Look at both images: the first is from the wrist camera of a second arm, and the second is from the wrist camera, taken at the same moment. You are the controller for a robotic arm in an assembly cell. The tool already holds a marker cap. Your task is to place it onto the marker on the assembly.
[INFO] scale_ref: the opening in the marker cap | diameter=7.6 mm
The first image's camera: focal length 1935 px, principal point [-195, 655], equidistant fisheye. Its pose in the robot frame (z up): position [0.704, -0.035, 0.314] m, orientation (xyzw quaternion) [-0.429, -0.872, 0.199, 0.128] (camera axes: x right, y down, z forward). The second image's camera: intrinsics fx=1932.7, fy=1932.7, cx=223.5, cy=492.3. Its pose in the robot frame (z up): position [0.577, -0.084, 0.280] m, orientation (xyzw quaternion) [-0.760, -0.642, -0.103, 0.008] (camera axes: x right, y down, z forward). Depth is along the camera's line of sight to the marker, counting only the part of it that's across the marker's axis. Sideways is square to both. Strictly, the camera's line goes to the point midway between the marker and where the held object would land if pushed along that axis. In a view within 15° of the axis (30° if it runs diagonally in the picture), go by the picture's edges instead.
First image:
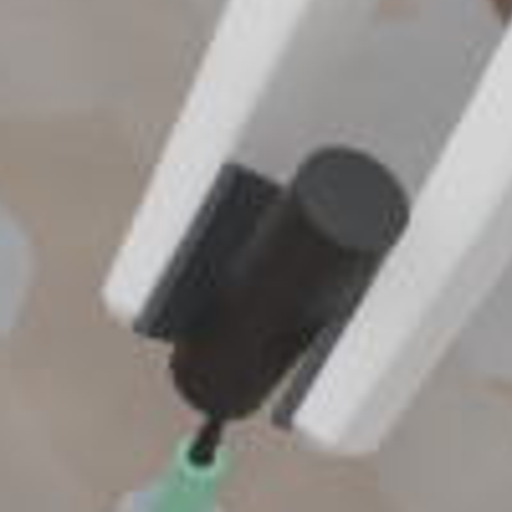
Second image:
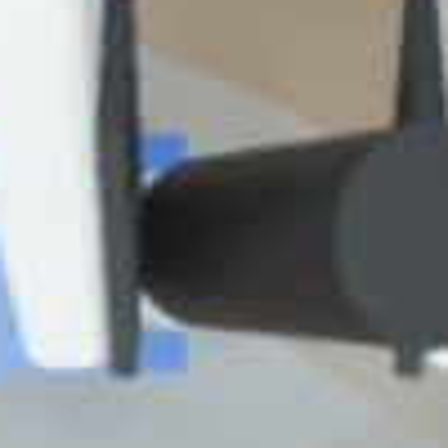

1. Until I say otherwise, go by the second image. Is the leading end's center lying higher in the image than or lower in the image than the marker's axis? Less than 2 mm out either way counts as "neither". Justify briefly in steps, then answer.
Leading end at [207, 243], marker at [226, 249]
Gap along the axis ≈ 3.4 mm
Pushed straight on, it lands at [199, 243]
Its miss has a component of 6.0 px toward the top of the picture
Scale that way ≈ 14.85 px/mm
Offset = 6.0 / 14.85 = 0.4 mm
Answer: neither

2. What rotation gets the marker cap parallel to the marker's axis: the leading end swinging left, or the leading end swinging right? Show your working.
Leading end at [207, 243]
30 mm back along its center line: [398, 238]
If it were straight, that would be at [300, 239]
The difference has a component of 99.3 px right
At about 19.04 px/mm, that's 99.3 / 19.04 = 5.2 mm
Its rear end leans asin(5.2 / 30) = 10° that way, so its leading end points left
Answer: Right
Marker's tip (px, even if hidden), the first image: [221, 405]
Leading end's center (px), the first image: [218, 374]
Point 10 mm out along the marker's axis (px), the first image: [243, 350]
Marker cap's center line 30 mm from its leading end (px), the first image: [332, 226]
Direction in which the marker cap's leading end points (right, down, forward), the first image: [-0.17, 0.34, 0.93]
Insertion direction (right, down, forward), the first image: [-0.05, 0.46, 0.89]
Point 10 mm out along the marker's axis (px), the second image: [252, 248]
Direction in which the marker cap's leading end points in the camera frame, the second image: [-0.34, -0.11, 0.94]
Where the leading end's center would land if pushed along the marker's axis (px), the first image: [211, 393]

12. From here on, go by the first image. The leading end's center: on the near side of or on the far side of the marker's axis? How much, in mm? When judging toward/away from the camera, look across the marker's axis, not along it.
Far side, 1.0 mm

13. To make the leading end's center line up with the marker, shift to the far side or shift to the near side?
Near side
